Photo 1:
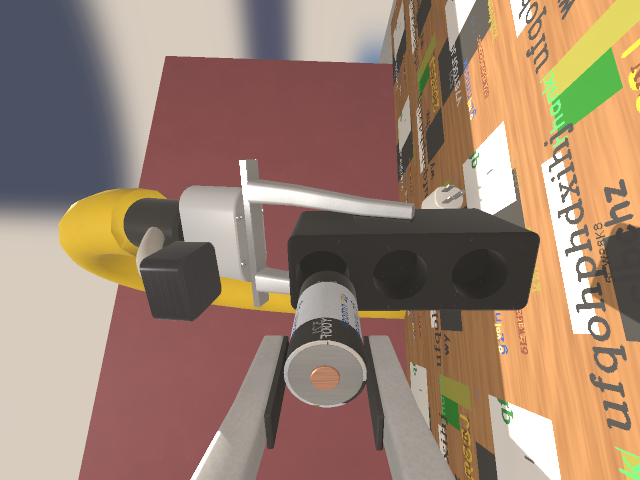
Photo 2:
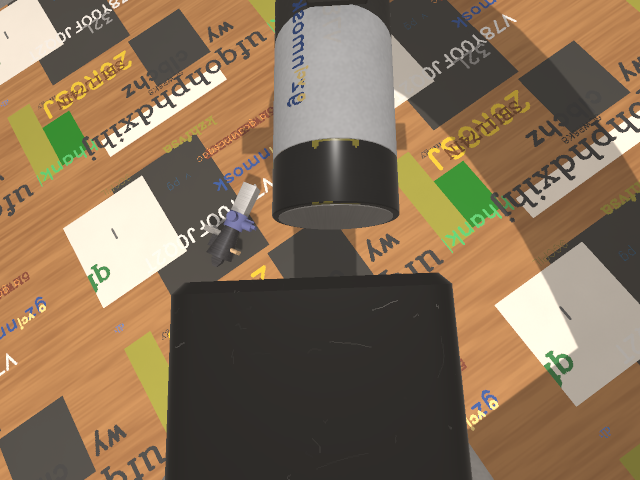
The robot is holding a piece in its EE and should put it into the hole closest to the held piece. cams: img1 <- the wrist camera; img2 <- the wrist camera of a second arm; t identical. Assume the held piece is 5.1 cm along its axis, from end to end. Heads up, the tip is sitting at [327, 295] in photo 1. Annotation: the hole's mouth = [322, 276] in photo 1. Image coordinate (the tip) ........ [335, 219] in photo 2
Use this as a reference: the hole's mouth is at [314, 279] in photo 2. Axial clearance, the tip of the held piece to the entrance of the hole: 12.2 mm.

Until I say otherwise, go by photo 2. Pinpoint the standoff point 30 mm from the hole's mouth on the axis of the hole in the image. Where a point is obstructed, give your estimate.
[309, 134]
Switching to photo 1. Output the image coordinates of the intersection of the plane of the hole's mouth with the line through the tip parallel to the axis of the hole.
[327, 284]
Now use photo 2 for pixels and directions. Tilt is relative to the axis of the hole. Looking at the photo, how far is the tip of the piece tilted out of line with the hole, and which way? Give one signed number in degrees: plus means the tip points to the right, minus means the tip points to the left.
-2°
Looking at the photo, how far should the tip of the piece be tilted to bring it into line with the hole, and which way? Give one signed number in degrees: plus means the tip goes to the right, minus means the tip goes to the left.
2°
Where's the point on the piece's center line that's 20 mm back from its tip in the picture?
[333, 129]
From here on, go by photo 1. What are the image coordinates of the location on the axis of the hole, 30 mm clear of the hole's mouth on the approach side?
[320, 306]
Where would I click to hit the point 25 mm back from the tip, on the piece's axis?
[326, 327]
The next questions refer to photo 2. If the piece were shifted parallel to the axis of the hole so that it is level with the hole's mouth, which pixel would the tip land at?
[338, 278]
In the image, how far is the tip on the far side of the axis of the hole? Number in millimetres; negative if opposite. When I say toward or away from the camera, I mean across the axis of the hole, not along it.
2.7
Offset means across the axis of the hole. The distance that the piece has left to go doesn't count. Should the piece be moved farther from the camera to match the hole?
No
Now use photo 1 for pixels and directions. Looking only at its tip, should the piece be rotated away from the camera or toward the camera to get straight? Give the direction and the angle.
Away from the camera, 2°
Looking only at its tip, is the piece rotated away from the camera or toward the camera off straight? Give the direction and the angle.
Toward the camera, 2°
